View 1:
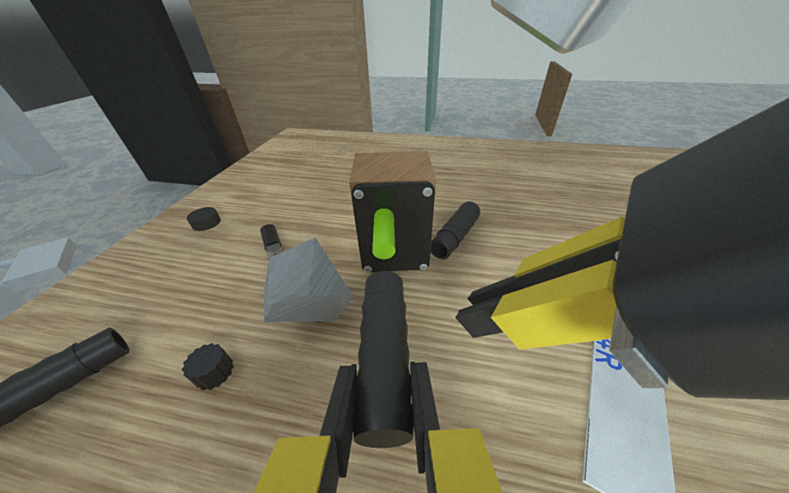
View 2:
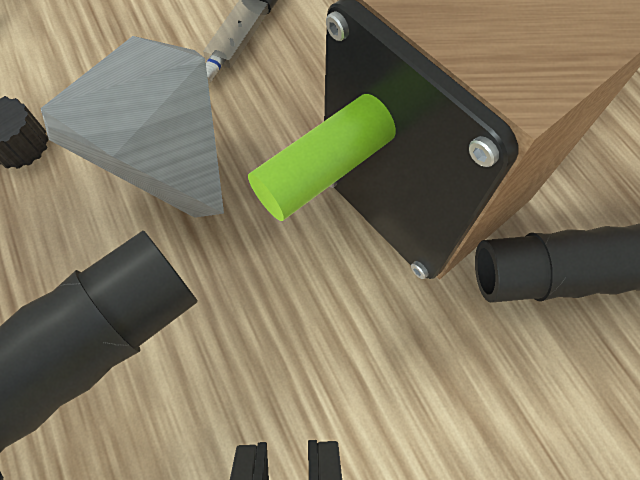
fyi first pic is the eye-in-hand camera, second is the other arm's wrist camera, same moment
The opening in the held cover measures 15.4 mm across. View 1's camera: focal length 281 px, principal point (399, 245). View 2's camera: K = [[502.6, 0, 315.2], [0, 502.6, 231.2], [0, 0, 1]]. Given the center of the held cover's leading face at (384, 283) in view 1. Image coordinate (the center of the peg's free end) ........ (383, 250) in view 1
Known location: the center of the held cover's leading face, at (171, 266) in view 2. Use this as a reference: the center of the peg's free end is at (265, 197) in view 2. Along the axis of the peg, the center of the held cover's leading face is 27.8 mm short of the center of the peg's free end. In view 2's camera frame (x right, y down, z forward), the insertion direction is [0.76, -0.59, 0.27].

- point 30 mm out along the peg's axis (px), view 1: (383, 287)
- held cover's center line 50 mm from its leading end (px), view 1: (383, 373)
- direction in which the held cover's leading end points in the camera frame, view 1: [-0.04, -0.65, 0.76]
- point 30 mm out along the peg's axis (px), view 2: (163, 271)
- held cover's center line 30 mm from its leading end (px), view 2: (54, 350)
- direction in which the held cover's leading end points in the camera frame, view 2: [0.76, -0.59, 0.27]
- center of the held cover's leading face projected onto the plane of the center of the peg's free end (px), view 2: (266, 197)
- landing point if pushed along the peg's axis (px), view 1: (384, 250)

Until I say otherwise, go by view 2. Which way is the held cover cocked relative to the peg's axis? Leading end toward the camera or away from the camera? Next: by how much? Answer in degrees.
away, 0.1°
